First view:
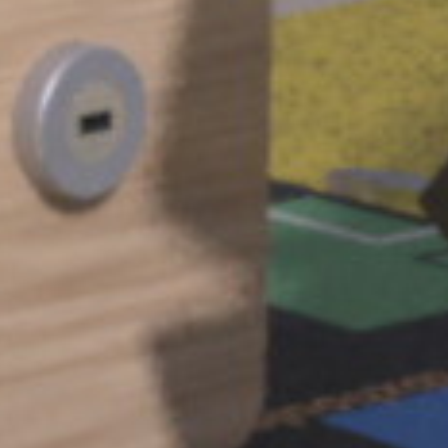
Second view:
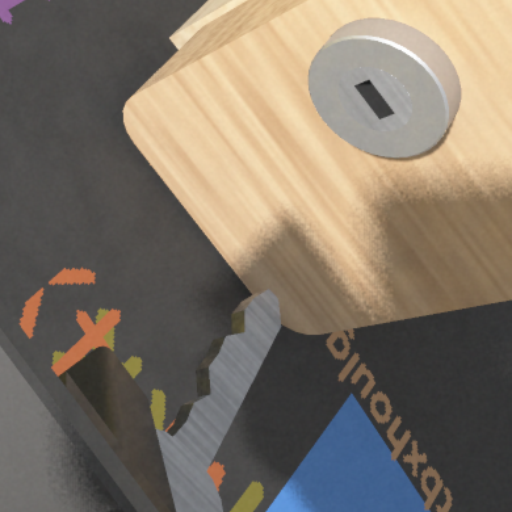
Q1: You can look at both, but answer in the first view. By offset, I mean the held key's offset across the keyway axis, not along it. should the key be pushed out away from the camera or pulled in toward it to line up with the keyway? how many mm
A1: pulled in toward the camera, 6.5 mm
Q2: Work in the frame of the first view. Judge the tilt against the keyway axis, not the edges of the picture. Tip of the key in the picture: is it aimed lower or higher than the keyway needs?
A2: lower
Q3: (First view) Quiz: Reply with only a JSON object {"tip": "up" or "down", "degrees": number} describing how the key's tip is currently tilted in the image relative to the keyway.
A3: {"tip": "down", "degrees": 3}
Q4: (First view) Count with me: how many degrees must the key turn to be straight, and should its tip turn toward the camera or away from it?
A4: 4 degrees, away from the camera.
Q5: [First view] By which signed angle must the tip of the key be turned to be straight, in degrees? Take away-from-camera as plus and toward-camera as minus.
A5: +4°
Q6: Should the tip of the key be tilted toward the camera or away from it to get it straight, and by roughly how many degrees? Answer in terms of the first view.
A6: Away from the camera, 4°
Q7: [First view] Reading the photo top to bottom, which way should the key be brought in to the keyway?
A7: Toward the top
